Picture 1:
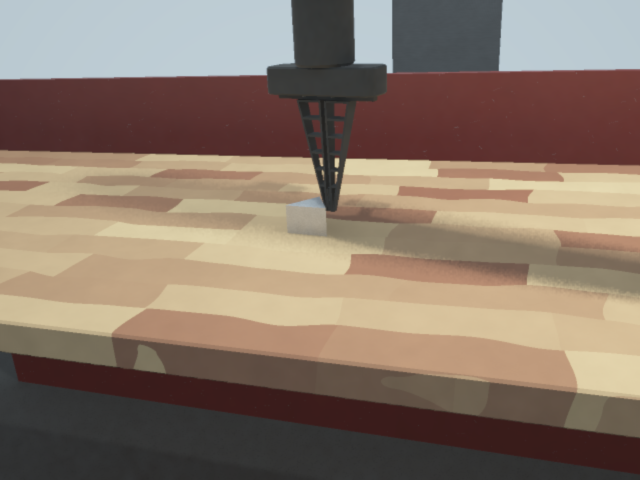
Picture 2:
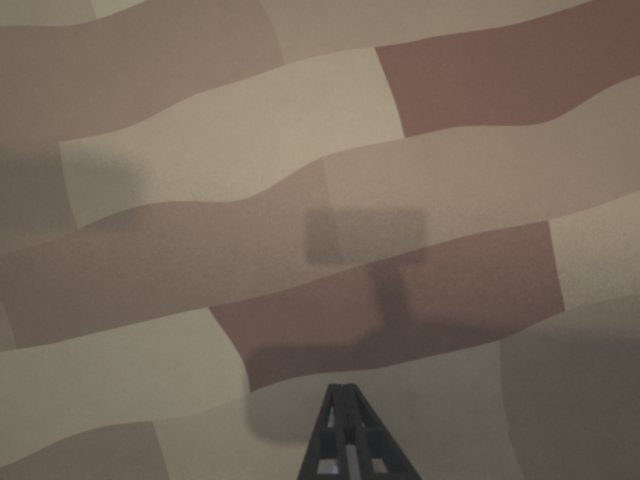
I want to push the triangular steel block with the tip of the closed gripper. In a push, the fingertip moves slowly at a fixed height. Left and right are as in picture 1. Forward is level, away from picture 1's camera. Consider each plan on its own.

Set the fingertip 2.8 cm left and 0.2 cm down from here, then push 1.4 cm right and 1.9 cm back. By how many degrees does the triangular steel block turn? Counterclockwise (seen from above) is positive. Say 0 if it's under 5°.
-33

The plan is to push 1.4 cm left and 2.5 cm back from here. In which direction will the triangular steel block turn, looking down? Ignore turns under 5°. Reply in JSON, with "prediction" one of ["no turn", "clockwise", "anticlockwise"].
{"prediction": "anticlockwise"}

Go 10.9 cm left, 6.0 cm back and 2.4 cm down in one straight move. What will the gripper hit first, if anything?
The triangular steel block

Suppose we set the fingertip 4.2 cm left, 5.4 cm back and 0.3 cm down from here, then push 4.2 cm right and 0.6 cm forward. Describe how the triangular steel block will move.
It slides, and turns counterclockwise by about 20° (seen from above).

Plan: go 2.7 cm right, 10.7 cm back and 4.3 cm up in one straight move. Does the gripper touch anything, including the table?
No

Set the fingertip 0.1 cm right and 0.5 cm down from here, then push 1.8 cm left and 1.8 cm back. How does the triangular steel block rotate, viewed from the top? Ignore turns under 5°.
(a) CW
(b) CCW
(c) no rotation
b

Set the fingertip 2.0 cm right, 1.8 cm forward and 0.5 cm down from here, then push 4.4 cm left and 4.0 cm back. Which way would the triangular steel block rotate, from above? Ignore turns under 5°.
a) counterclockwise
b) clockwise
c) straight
a

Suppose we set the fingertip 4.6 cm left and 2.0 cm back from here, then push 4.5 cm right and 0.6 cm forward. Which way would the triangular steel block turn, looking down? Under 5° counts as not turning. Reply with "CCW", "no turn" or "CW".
CW

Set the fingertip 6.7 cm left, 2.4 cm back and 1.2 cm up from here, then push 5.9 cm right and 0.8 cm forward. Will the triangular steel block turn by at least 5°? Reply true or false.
true

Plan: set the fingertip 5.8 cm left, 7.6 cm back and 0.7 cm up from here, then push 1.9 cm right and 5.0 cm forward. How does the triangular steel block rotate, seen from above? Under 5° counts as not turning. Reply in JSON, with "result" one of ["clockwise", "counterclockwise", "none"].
{"result": "clockwise"}

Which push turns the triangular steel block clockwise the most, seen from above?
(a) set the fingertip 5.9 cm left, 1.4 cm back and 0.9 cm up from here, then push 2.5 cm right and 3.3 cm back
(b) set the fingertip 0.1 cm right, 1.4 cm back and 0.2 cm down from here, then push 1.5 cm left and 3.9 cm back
(b)
